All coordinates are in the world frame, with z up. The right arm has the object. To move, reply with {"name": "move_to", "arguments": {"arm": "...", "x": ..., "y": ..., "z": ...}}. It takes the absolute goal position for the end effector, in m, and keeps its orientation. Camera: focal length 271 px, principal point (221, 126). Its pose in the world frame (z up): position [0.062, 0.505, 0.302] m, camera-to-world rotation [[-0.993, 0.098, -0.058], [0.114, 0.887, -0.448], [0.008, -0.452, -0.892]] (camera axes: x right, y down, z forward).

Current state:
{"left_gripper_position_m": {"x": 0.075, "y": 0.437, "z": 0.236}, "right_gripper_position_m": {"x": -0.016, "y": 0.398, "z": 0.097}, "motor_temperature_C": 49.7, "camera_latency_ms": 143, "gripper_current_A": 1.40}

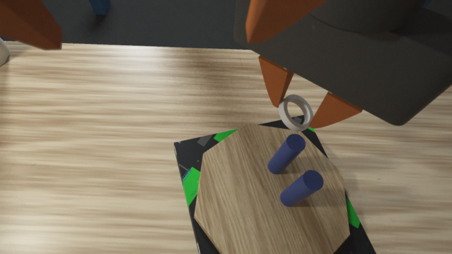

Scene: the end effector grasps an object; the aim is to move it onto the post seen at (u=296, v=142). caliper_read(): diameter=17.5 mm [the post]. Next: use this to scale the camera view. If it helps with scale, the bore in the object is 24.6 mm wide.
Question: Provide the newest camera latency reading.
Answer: 143 ms

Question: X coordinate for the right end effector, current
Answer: -0.016

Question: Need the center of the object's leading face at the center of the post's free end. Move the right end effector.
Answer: {"name": "move_to", "arguments": {"arm": "right", "x": -0.016, "y": 0.420, "z": 0.085}}
